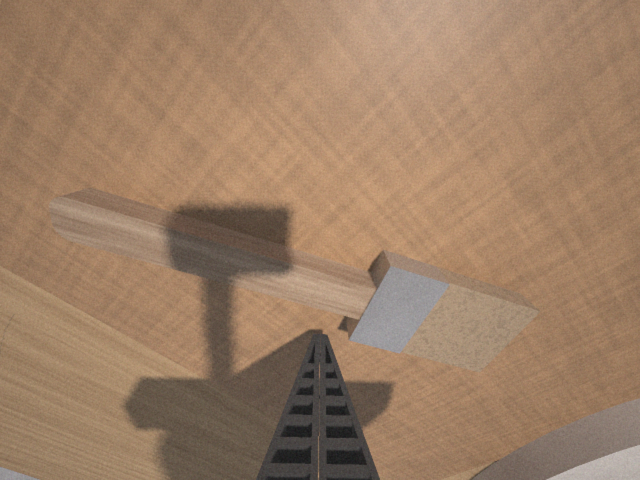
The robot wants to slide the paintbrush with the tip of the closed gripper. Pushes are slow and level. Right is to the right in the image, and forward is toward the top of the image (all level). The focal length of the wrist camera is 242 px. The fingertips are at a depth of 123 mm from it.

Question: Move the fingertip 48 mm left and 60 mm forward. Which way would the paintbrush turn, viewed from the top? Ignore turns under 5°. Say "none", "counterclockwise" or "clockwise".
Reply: clockwise

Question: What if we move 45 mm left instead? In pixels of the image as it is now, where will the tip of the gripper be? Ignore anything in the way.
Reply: (231, 345)
